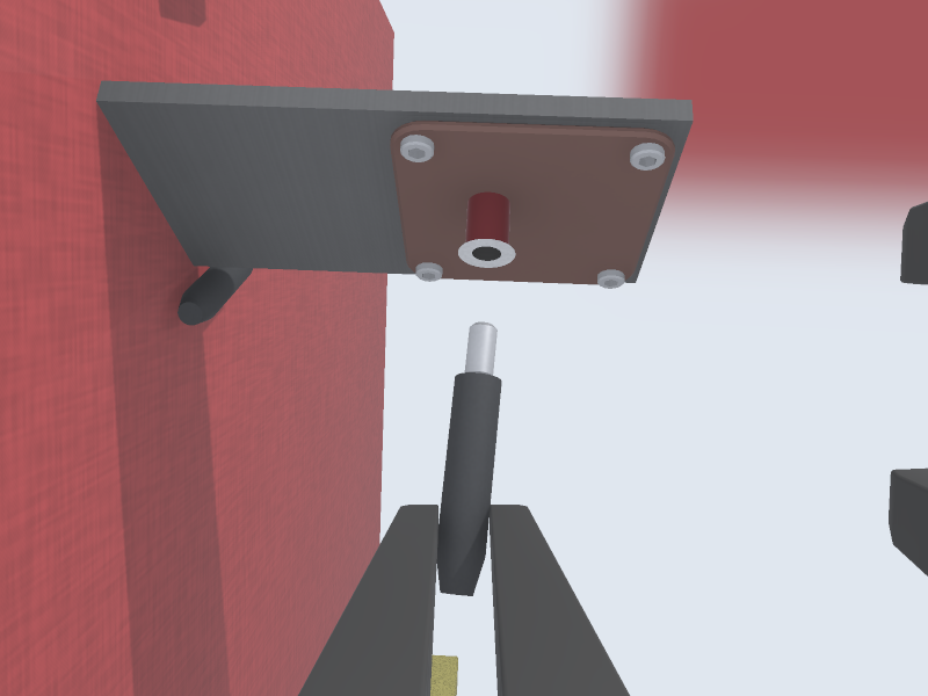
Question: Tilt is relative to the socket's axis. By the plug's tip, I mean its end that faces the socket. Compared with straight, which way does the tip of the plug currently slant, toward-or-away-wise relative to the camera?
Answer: Toward the camera
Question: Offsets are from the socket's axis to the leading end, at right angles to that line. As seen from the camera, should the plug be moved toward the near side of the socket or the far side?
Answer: far
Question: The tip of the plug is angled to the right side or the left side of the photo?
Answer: It is angled to the right side.
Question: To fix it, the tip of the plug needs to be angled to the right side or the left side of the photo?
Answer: It needs to be angled to the left side.
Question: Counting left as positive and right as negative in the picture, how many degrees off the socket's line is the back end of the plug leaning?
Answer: 3°
